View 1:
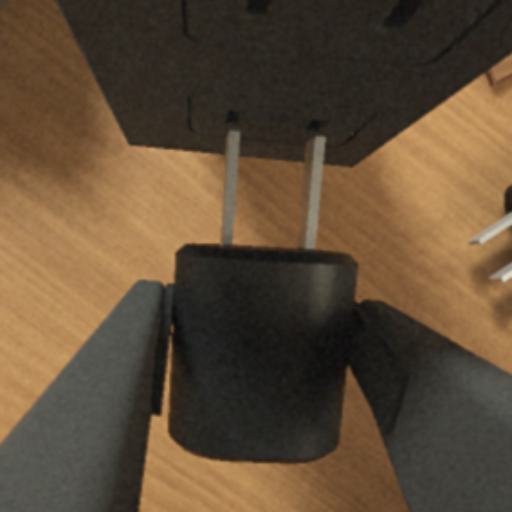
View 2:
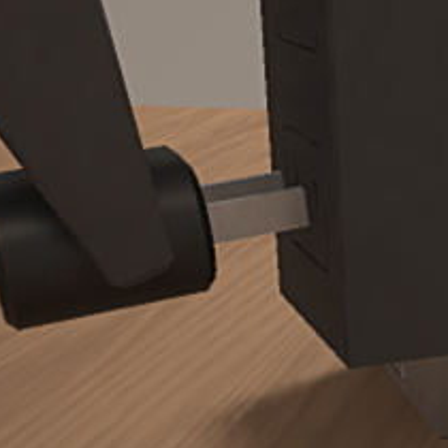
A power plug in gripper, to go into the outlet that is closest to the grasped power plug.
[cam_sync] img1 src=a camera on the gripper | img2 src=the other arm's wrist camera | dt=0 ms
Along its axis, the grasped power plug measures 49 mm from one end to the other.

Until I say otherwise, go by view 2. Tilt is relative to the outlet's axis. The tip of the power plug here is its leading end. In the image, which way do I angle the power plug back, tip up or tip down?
Tip down
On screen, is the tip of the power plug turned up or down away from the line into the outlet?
up
